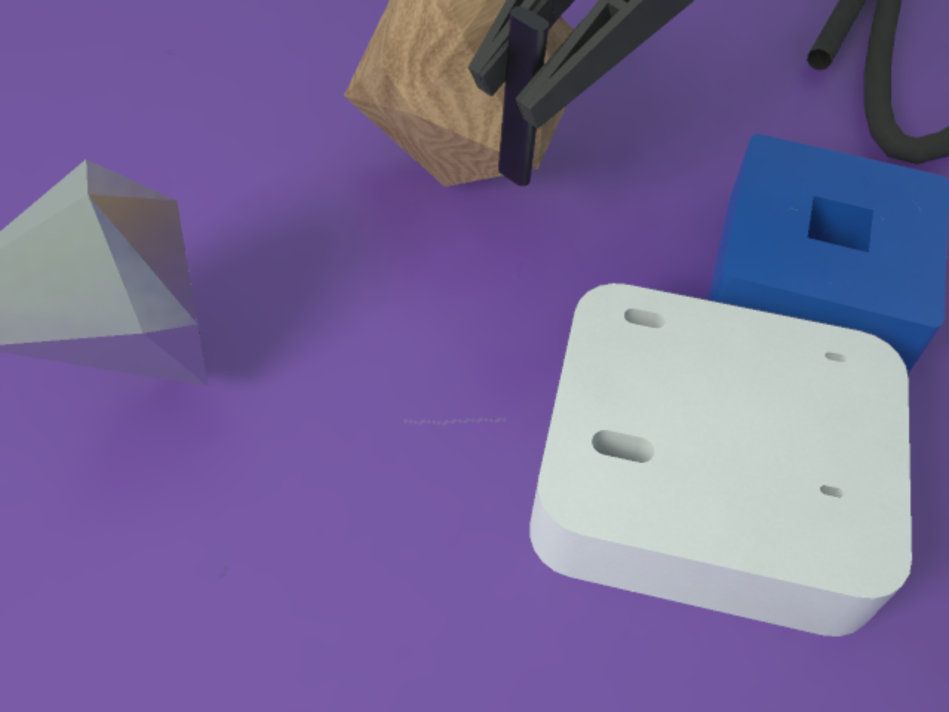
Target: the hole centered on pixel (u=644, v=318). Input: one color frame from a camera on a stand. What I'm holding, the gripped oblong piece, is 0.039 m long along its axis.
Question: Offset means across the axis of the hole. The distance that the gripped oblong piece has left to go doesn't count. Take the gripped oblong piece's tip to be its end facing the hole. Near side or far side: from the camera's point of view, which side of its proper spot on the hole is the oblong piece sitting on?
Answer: Far side

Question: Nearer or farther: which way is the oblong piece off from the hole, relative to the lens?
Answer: Farther

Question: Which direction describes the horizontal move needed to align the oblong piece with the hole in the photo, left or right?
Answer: Right

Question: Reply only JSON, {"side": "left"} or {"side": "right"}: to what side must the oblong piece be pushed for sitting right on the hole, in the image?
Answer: {"side": "right"}

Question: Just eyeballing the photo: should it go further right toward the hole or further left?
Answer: It should go further right.

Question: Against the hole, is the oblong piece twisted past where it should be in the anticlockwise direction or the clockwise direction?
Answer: clockwise
